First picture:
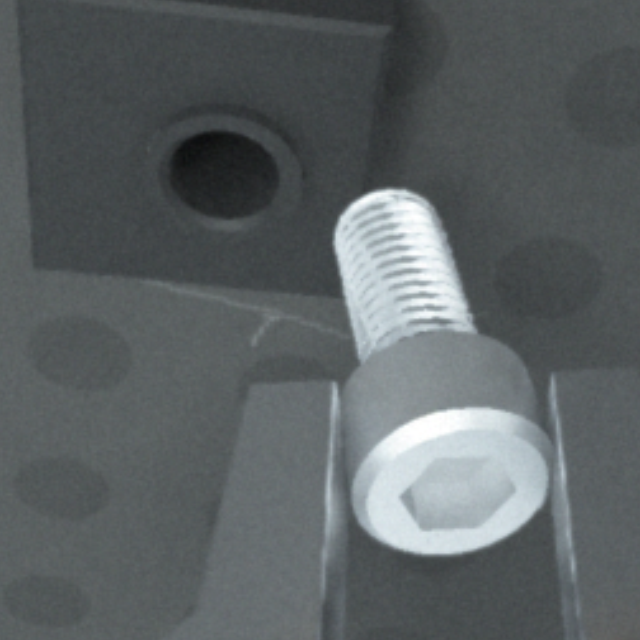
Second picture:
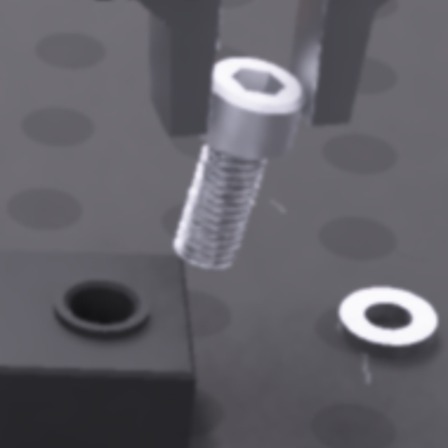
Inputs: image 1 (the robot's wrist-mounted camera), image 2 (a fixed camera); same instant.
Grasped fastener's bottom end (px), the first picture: (386, 230)
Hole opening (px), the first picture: (223, 181)
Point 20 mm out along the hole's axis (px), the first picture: (202, 295)
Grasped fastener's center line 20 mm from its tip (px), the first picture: (420, 352)
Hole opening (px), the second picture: (101, 302)
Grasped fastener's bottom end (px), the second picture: (203, 253)
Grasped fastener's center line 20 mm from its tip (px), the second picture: (231, 166)
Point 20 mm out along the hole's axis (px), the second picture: (109, 217)
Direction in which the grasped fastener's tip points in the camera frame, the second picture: [-0.15, 0.81, 0.56]
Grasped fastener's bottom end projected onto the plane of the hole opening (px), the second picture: (199, 295)
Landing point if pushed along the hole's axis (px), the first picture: (388, 176)
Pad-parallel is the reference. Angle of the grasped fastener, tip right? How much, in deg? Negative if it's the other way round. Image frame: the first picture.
-10
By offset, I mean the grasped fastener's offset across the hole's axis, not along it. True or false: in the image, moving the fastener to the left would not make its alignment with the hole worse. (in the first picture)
True
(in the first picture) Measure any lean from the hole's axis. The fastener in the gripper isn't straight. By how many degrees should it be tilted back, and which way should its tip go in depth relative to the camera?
2°, tip toward the camera
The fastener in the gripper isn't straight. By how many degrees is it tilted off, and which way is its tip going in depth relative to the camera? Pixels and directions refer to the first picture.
2°, tip away from the camera
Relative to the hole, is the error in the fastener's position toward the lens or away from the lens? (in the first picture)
Toward the lens
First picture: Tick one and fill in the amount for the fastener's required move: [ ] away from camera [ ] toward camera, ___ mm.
Away from camera, 3.2 mm
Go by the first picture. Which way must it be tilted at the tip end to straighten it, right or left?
right
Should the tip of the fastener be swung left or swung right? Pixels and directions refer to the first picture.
It should be swung right.
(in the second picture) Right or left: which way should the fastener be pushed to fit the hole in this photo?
It should be pushed to the left.
